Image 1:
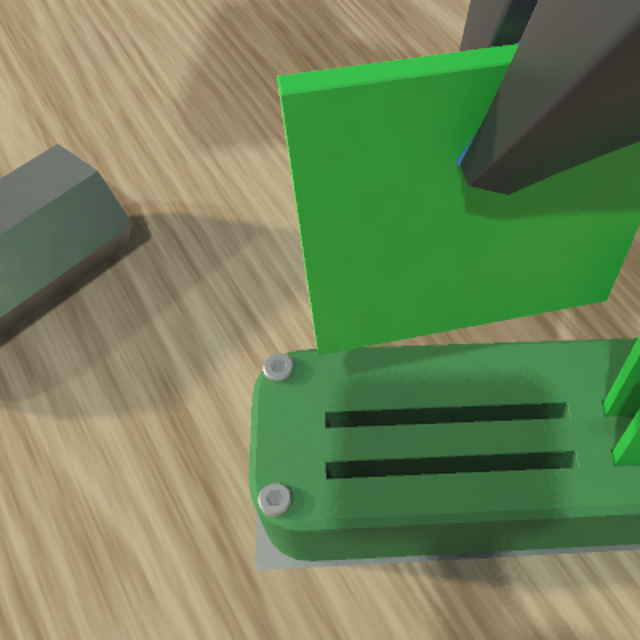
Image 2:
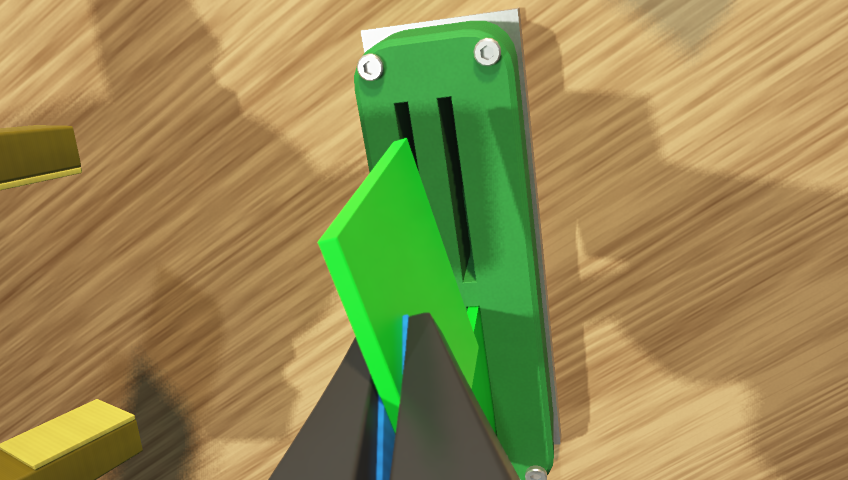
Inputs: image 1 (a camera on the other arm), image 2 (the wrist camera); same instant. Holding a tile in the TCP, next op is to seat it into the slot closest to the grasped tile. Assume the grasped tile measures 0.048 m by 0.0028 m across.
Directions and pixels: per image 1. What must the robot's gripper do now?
Turn the tile 10 degrees clockwise, as seen from its rear end. Then slide it straight in.
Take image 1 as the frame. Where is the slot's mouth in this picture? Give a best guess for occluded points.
[448, 414]
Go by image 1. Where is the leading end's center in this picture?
[464, 321]
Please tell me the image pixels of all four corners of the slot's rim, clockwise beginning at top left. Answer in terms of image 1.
[325, 411], [567, 402], [569, 417], [325, 427]
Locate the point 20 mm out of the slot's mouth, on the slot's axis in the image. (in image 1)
[456, 366]
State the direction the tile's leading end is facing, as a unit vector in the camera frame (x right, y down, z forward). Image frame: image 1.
[-0.05, 0.49, 0.87]
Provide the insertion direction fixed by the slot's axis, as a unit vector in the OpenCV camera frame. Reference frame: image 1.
[-0.05, 0.49, 0.87]
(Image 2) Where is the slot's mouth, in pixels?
[457, 194]
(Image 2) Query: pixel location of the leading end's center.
[438, 248]
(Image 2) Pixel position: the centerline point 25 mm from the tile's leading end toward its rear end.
[418, 303]
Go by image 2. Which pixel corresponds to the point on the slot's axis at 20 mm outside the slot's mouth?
[447, 222]
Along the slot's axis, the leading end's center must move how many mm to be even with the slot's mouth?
35.3 mm
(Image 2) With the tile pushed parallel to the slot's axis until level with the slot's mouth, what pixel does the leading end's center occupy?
[457, 194]
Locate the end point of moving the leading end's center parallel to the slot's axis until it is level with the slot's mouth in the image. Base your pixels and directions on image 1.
[449, 414]
